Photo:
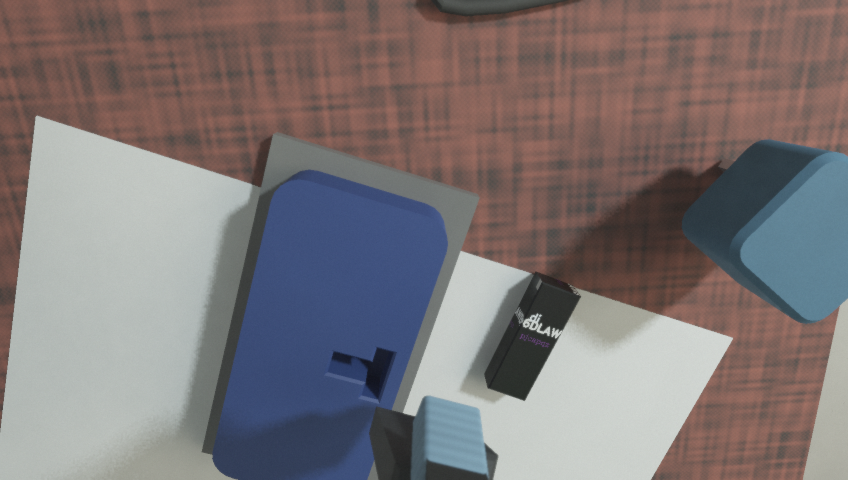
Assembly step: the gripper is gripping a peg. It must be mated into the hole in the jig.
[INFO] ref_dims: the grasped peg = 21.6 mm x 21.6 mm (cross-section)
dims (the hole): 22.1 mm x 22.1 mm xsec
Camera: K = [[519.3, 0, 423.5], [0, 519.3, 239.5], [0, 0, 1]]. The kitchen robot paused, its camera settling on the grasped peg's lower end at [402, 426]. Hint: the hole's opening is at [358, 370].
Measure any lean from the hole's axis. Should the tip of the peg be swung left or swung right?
It should be swung right.
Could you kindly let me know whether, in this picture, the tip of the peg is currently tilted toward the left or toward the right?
The tip is tilted toward the left.
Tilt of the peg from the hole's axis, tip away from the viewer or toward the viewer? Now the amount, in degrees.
27° away
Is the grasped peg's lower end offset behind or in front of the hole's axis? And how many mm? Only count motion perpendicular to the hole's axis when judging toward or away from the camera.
4.1 mm behind
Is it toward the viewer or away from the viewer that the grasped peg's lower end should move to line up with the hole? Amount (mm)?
4.1 mm toward
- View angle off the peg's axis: 13°
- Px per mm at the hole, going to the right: 2.6
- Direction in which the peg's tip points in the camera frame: [-0.15, 0.14, 0.98]
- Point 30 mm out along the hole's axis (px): [348, 420]
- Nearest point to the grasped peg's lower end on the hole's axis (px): [350, 411]
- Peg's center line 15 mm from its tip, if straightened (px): [401, 457]
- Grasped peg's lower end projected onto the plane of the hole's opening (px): [404, 384]
